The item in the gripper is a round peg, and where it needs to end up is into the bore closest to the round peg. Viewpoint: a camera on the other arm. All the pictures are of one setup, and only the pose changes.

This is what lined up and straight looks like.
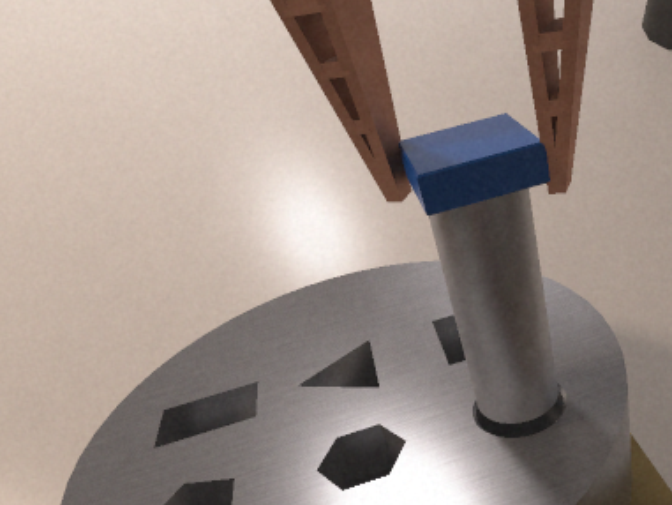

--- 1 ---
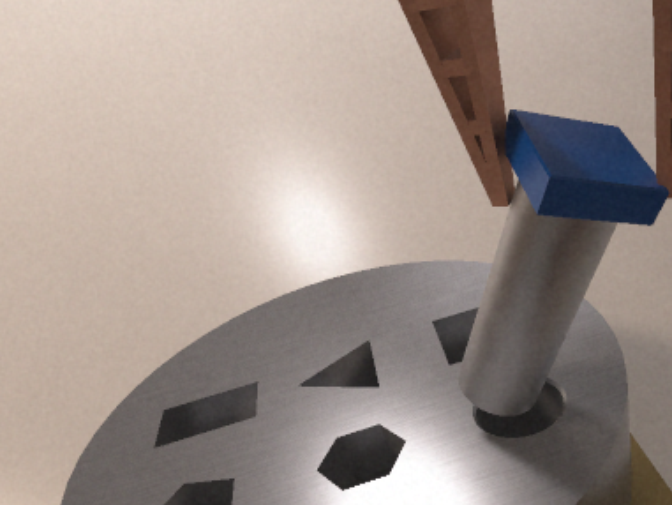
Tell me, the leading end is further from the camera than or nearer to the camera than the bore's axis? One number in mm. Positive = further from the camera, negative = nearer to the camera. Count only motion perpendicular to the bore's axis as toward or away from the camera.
+2.4
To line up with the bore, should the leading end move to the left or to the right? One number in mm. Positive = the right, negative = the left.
+5.2
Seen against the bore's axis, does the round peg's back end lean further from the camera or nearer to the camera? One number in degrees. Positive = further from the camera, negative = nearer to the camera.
-11
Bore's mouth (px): (519, 404)
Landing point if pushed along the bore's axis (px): (502, 403)

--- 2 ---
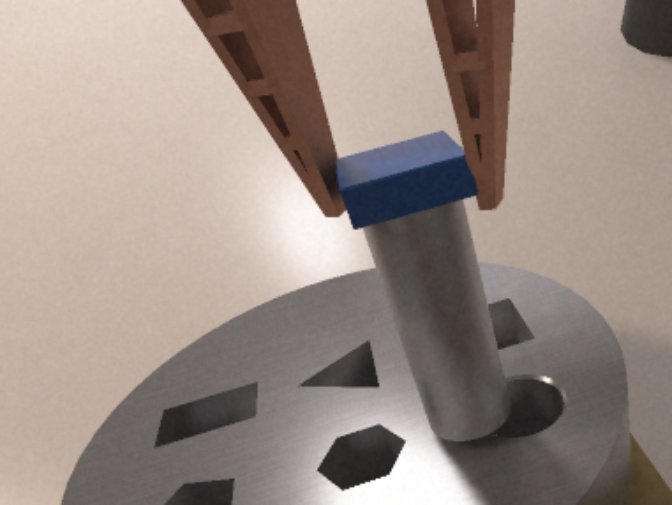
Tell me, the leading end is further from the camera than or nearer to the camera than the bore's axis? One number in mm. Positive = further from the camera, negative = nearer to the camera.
-2.8
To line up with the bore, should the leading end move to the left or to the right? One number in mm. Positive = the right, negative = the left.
+16.0
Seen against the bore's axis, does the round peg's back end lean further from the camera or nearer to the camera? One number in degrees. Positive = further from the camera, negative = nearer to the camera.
+3
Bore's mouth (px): (519, 404)
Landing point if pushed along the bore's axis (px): (472, 421)
